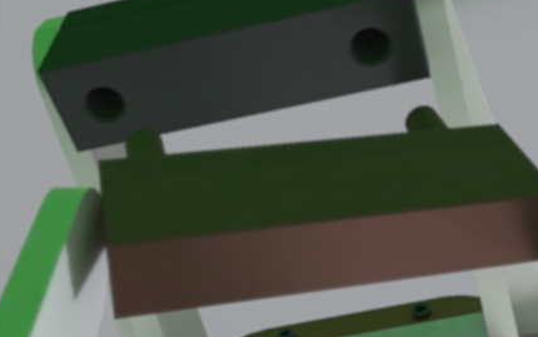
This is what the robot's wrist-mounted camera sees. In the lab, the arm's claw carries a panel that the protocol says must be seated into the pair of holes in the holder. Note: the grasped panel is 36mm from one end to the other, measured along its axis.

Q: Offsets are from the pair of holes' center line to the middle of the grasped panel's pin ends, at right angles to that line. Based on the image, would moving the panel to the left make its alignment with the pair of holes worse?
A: No
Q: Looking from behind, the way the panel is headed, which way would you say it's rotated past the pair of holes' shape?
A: Clockwise.
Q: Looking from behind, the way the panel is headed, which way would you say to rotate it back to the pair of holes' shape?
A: Counterclockwise.
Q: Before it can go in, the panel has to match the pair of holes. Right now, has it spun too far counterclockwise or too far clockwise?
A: clockwise
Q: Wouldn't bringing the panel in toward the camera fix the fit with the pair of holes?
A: Yes
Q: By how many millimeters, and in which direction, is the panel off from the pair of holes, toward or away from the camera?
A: 4.8 mm away from the camera
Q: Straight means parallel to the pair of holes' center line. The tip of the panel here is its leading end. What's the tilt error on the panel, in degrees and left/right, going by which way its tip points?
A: 14.9° left
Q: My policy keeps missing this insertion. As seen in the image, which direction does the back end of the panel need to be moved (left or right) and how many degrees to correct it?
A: Left, 14.9 degrees
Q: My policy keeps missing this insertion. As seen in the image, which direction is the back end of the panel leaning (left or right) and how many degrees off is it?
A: Right, 14.9 degrees
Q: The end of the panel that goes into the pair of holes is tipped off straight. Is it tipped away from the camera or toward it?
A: away
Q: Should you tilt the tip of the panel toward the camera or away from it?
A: toward
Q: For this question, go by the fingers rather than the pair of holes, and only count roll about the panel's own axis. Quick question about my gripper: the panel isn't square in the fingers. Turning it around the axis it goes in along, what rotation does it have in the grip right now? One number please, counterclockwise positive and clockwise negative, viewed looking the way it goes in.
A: -2.0°
